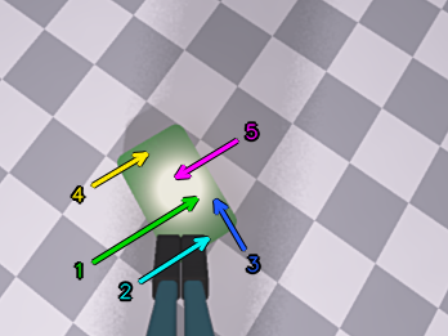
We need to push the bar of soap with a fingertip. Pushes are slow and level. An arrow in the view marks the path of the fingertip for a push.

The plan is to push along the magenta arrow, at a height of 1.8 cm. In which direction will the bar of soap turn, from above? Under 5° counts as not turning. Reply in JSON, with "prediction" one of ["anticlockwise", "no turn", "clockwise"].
{"prediction": "anticlockwise"}
